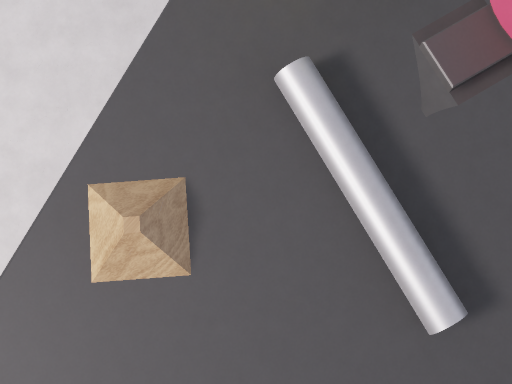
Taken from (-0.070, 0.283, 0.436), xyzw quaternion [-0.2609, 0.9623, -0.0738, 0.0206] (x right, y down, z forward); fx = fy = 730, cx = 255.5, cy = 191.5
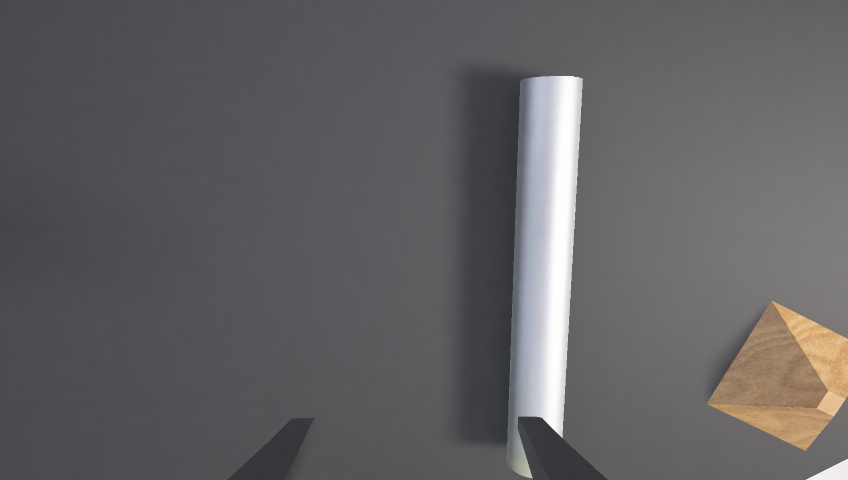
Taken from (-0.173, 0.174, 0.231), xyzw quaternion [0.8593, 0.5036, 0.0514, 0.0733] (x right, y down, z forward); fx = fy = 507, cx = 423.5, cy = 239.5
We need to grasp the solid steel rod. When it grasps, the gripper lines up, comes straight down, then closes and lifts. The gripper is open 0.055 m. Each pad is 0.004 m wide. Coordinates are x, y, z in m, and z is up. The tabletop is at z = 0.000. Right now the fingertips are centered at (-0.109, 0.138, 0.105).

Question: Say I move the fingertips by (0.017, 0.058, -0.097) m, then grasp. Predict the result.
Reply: It's held firmly, and lifts cleanly.

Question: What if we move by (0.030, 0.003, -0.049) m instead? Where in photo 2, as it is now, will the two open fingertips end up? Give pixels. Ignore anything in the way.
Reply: (389, 412) and (535, 411)

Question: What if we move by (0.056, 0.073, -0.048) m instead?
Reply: (588, 385) and (734, 384)

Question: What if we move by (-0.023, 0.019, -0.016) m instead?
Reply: (340, 301) and (528, 301)
